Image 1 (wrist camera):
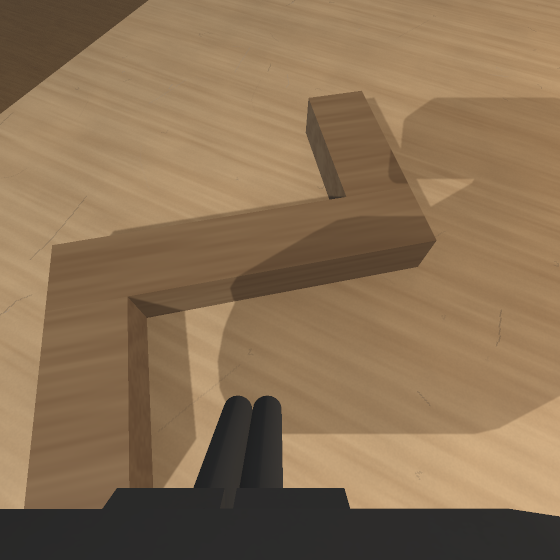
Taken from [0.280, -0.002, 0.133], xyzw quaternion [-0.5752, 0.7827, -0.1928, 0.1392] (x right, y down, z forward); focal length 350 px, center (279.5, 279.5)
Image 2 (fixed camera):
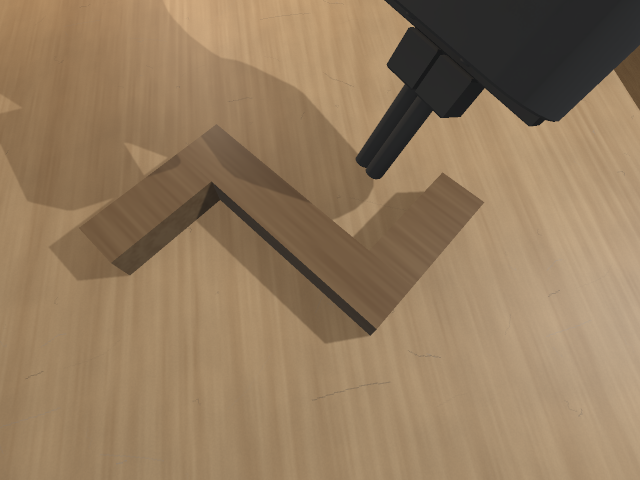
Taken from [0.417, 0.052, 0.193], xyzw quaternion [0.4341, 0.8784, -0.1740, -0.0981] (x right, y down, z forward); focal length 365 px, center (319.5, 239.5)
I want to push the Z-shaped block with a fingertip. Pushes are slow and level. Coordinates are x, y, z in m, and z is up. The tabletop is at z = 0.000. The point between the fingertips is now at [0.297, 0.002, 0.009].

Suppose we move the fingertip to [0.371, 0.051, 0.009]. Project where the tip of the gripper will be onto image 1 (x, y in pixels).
[87, 266]

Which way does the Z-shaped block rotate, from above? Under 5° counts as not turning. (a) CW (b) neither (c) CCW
a

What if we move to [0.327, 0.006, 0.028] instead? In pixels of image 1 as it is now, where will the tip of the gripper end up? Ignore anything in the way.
[212, 313]
